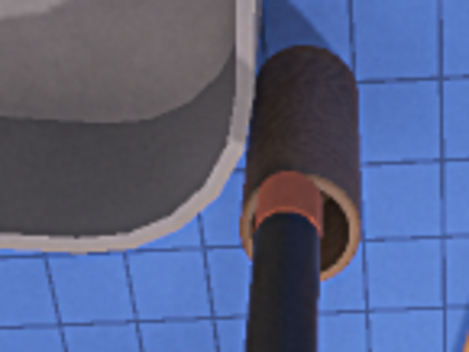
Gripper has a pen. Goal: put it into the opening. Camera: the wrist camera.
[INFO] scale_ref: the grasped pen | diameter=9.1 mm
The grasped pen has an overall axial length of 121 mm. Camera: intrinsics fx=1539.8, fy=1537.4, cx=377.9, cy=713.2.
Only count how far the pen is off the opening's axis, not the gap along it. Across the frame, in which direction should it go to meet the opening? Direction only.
right
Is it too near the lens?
Yes
